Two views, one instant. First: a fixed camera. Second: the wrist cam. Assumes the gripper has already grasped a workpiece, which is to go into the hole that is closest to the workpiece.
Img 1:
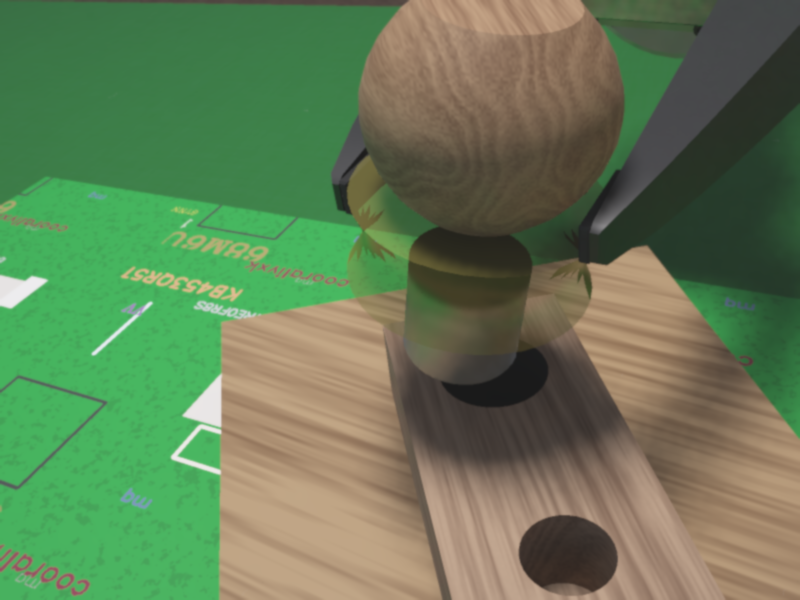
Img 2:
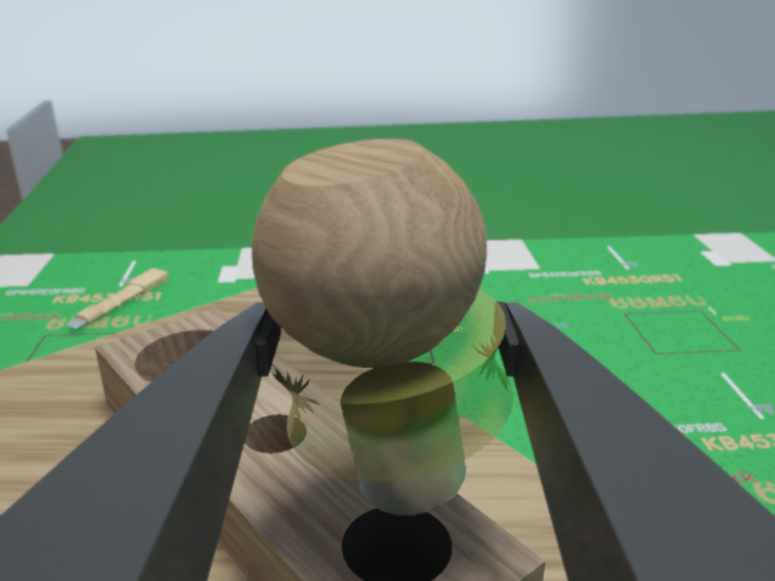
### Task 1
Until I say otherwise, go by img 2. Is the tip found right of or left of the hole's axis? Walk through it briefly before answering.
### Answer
Tip at (413, 477), hole at (397, 544)
Gap along the axis ≈ 13.4 mm
Pushed straight in, it lands at (412, 518)
Its miss has a component of 15.0 px right
Scale that way ≈ 3.95 px/mm
Offset = 15.0 / 3.95 = 3.8 mm
So: right

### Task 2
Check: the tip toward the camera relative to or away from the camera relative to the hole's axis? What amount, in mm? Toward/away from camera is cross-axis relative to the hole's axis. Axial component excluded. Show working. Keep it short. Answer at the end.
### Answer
Img 2: tip at (413, 477), hole at (397, 544)
Img 1: tip at (459, 345), hole at (493, 369)
Let g be the gap along the axis, d the offset away from img 2's camera, and s the offset to the right in img 2
s ≈ 3.8 mm
In img 2 it looks 15.8 mm out along the axis: 0.7 g + 0.72 d - 0.01 s = 15.8
In img 1 it looks 6.1 mm out along the axis: 0.76 g - 0.58 d + 0.31 s = 6.1
Solving: g = 13.4 mm, d = 9.0 mm
So: 9.0 mm away

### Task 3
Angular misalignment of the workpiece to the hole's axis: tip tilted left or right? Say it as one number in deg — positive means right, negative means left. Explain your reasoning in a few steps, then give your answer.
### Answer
Tip at (413, 477)
50 mm back along its center line: (379, 303)
If it were straight, that would be at (416, 300)
The difference has a component of 37.2 px left
At about 4.54 px/mm, that's 37.2 / 4.54 = 8.2 mm
Its rear end leans asin(8.2 / 50) = 9° that way, so its tip points right
So: 9
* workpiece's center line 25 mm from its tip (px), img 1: (470, 262)
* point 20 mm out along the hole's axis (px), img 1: (490, 306)
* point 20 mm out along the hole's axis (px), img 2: (397, 481)
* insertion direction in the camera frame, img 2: [0.00, 0.90, 0.44]
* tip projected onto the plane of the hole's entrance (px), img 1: (463, 387)
